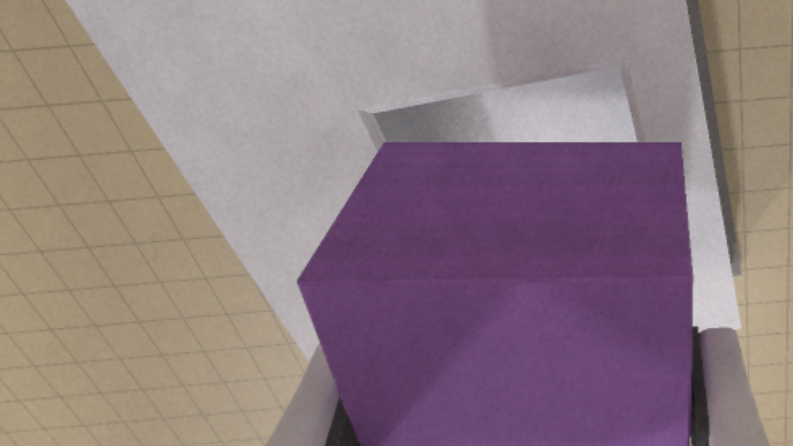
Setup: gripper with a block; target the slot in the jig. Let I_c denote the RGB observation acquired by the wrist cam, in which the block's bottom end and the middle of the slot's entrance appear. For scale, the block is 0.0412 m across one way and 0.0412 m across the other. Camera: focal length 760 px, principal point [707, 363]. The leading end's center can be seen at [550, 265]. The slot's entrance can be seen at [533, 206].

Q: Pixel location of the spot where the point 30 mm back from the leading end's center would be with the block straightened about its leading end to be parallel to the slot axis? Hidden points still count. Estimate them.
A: [530, 395]

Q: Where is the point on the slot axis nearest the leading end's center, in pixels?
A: [519, 275]

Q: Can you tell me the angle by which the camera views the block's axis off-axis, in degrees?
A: 33.1 deg

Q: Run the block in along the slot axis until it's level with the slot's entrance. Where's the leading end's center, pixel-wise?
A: [560, 197]

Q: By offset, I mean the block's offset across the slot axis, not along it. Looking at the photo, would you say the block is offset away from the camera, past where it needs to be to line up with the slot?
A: No

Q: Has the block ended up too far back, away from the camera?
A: No

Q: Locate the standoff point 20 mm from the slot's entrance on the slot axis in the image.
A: [521, 267]

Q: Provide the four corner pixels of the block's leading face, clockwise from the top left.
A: [384, 141], [681, 141], [679, 363], [442, 368]

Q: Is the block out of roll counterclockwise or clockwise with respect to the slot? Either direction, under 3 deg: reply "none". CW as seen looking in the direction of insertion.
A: Clockwise

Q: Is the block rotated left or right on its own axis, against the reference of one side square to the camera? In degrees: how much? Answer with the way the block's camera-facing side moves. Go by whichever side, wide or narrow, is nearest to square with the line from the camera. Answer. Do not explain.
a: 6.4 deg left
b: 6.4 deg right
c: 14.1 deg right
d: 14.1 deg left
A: d

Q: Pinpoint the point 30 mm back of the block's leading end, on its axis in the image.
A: [527, 393]

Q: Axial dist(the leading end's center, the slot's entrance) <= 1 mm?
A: No
